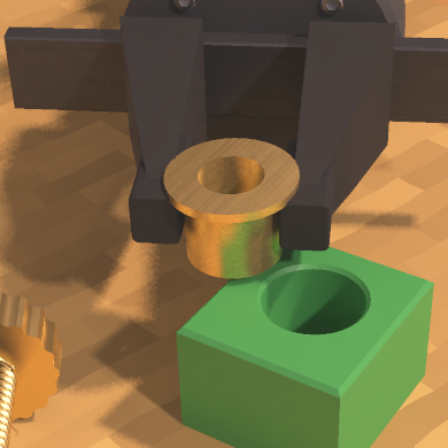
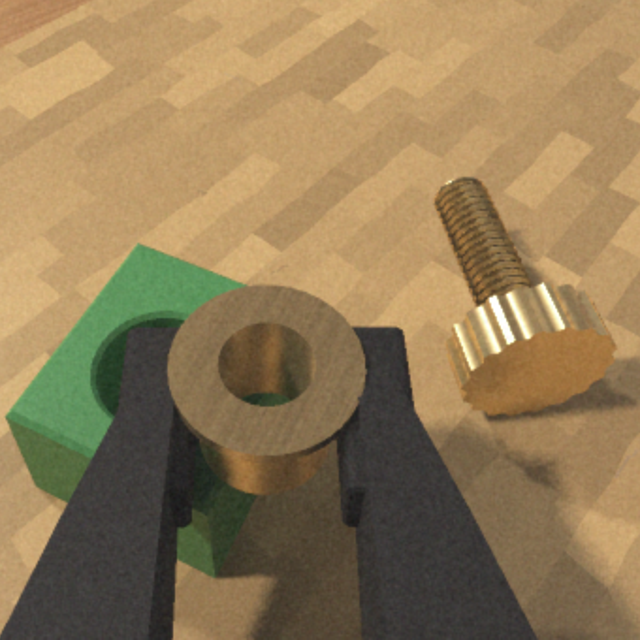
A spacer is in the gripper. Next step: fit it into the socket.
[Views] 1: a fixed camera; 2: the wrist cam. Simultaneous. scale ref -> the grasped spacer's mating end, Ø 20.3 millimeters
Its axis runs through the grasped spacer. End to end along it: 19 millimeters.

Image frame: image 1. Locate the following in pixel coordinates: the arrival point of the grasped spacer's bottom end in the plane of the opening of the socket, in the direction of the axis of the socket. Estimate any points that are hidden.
(235, 256)
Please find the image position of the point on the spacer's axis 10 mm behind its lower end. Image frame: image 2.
(265, 396)
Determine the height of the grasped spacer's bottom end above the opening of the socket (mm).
2
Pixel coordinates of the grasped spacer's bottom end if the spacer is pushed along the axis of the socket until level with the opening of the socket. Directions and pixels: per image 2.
(265, 437)
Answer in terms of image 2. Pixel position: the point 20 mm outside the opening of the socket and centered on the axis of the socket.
(148, 295)
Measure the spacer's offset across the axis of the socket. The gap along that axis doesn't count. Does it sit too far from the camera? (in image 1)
Yes.
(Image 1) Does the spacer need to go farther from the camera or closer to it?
Closer to the camera, by 14 mm.
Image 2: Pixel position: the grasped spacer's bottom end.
(265, 430)
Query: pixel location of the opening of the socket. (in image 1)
(313, 297)
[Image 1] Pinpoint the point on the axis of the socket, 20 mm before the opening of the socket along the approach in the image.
(315, 216)
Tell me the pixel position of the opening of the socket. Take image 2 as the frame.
(160, 368)
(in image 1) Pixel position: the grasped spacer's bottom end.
(234, 248)
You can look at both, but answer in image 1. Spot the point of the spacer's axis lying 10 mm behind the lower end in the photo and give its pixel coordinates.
(233, 209)
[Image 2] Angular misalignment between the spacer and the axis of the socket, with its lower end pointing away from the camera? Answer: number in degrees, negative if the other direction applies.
-1
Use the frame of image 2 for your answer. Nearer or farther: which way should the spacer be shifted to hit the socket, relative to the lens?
Farther
